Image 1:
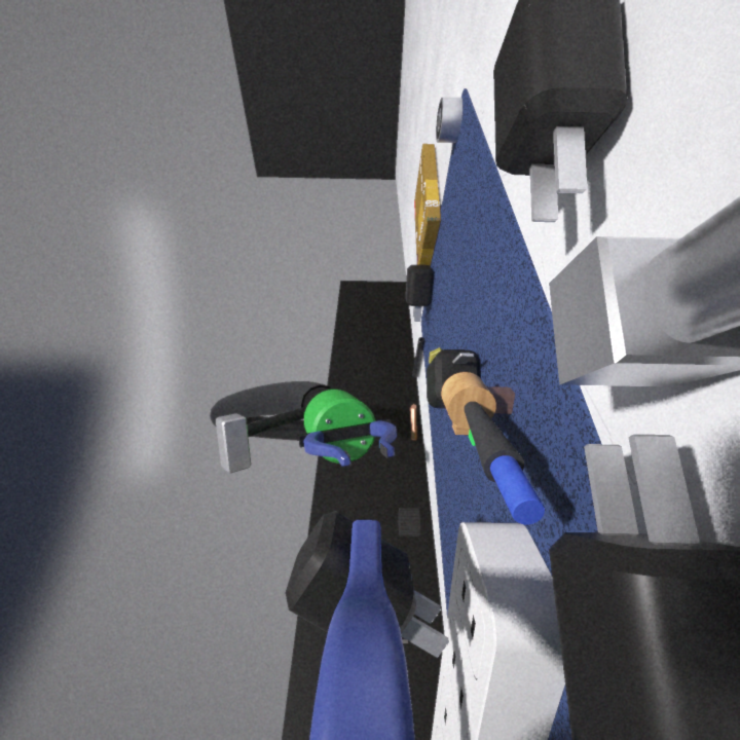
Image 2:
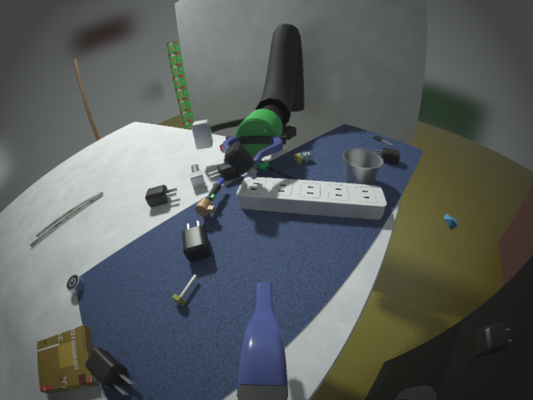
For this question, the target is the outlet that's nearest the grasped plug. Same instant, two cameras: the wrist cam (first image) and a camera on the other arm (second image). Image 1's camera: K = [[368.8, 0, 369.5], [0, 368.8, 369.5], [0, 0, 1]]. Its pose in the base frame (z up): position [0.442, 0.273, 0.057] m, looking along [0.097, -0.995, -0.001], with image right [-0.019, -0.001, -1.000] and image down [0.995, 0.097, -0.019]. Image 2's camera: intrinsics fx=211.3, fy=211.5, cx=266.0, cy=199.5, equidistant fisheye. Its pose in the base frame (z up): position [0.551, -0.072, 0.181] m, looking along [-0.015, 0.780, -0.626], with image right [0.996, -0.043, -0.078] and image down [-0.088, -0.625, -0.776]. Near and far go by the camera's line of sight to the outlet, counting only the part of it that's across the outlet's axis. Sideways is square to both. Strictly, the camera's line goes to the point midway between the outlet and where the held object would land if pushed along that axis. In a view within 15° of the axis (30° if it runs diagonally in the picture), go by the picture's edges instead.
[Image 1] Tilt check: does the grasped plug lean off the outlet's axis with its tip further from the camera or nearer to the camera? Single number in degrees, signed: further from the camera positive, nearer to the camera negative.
22

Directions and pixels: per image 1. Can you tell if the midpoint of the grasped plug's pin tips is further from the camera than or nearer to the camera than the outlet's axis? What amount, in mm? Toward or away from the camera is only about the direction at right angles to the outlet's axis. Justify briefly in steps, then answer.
Image 1: tip at (439, 630), outlet at (468, 608)
Image 2: tip at (255, 176), outlet at (255, 186)
Let g be the gap along the axis, d the offset away from image 1's camera, and s the offset downward in image 1
s ≈ 6.2 mm
In image 1 it looks 9.5 mm out along the axis: 0.97 g + 0.23 d = 9.5
In image 2 it looks 13.4 mm out along the axis: 0.82 g - 0.47 d + 0.33 s = 13.4
Solving: g = 11.0 mm, d = -5.0 mm
Answer: Nearer, 5.0 mm

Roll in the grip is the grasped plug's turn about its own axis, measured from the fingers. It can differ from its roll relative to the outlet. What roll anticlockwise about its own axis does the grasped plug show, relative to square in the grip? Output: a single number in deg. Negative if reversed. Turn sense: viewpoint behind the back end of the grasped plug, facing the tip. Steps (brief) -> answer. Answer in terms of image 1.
Across its tip, its midline runs from (434, 638) to (445, 623)
Square in the fingers, that would run from (433, 635) to (445, 625)
So it's rolled about 16° anticlockwise
Answer: 16

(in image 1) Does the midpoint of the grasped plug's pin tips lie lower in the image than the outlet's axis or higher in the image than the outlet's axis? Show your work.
Tip at (439, 630), outlet at (468, 608)
Gap along the axis ≈ 11.0 mm
Pushed straight in, it lands at (474, 631)
Its miss has a component of 23.0 px toward the bottom of the picture
Scale that way ≈ 3.71 px/mm
Offset = 23.0 / 3.71 = 6.2 mm
Answer: Lower

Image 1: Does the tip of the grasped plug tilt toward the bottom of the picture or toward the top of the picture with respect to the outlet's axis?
Down

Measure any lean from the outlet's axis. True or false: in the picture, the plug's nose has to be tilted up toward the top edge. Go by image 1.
True

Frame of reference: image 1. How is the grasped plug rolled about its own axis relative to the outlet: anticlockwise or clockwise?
Anticlockwise

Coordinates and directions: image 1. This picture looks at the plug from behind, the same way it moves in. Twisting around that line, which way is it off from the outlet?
Counterclockwise.
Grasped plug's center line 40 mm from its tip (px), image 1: (333, 567)
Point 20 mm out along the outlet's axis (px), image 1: (409, 607)
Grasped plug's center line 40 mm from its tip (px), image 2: (235, 154)
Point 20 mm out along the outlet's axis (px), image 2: (253, 173)
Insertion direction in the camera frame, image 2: [0.08, 0.78, 0.63]
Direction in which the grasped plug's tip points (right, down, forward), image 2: [0.59, 0.62, 0.51]
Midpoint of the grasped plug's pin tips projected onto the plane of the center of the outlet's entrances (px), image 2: (256, 182)

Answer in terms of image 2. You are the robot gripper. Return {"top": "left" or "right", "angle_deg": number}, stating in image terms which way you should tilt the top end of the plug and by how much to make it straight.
{"top": "right", "angle_deg": 32}

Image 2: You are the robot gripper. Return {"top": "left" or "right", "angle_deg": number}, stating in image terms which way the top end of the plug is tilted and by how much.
{"top": "left", "angle_deg": 32}
